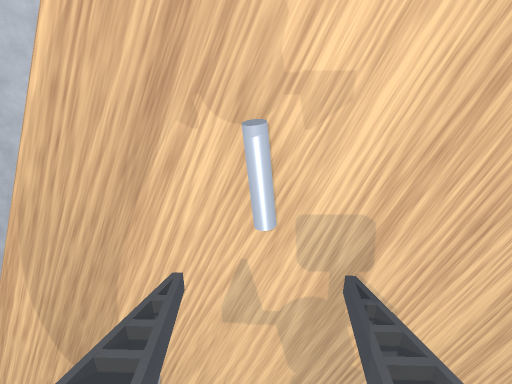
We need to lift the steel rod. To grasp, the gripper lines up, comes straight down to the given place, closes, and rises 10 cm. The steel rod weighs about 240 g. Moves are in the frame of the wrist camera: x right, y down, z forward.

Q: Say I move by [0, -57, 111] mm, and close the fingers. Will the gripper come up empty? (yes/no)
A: yes

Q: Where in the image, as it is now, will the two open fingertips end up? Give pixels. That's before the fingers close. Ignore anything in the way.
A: [212, 177] and [308, 178]
